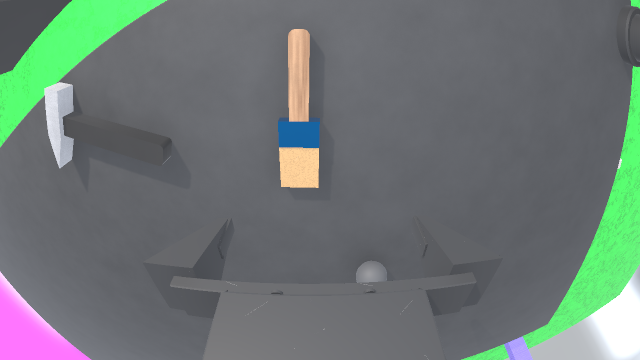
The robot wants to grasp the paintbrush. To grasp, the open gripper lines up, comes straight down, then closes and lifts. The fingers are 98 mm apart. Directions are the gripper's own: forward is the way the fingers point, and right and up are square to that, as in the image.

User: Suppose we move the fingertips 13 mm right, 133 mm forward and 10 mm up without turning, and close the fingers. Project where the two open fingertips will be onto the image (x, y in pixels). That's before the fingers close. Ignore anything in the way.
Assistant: [283, 125] and [386, 124]

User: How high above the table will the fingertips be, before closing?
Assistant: 7 mm

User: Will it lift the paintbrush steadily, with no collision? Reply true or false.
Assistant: false

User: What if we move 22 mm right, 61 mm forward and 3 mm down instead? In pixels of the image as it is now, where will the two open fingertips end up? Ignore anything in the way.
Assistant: [284, 173] and [416, 172]

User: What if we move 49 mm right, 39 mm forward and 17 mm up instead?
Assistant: [321, 162] and [465, 161]

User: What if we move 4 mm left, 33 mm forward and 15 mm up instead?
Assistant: [236, 171] and [394, 169]

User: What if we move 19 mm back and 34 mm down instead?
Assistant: [238, 289] and [408, 286]

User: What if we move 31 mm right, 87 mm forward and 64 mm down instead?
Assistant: [302, 218] and [406, 216]

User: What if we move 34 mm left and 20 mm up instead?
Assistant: [169, 194] and [351, 193]

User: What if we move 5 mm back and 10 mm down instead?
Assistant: [234, 243] and [410, 240]

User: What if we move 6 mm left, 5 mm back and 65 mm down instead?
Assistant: [243, 300] and [386, 299]
